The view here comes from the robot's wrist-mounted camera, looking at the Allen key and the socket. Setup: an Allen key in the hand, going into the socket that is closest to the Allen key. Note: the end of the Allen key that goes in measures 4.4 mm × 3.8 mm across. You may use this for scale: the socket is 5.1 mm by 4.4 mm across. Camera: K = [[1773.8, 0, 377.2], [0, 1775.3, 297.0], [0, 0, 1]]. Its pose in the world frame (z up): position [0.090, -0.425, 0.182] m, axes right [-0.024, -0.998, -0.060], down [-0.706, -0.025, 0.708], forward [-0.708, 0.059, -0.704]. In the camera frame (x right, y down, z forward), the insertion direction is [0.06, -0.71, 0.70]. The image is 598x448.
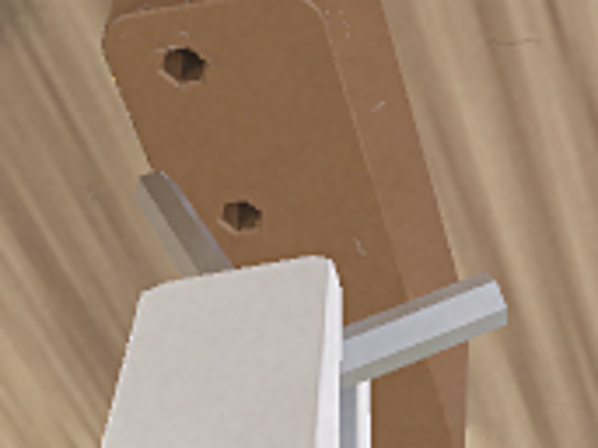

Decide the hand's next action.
Swing the Allen key's back end 14° left and 29° away from the camera, pivoting on its tip. Then guide it straight in.

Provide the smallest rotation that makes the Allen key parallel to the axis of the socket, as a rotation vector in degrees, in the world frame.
[-22, -23, 0]

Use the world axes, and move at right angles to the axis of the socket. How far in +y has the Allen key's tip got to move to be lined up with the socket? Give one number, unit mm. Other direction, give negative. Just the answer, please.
-0.2

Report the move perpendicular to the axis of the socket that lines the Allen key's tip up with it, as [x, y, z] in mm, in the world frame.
[0.0, -0.2, 0.0]

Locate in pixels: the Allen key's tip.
[154, 189]

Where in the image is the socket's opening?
[183, 67]

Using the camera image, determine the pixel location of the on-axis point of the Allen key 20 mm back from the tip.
[195, 252]

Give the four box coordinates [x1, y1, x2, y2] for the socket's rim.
[161, 50, 204, 84]

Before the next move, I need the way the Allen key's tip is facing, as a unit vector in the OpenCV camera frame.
[-0.30, -0.34, 0.89]

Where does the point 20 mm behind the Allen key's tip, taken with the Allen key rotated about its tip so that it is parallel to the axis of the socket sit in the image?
[122, 332]

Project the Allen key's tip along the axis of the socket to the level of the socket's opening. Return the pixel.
[181, 68]

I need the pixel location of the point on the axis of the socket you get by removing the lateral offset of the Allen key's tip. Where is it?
[156, 189]
